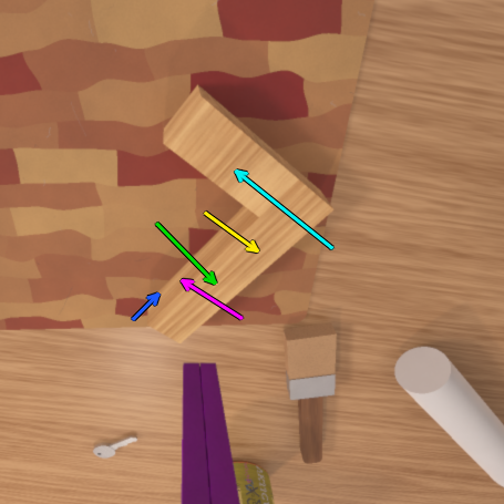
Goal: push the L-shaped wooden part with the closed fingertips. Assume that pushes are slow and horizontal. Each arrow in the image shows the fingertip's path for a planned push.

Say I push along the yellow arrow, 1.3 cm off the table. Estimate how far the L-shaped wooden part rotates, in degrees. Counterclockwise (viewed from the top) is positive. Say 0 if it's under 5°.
0
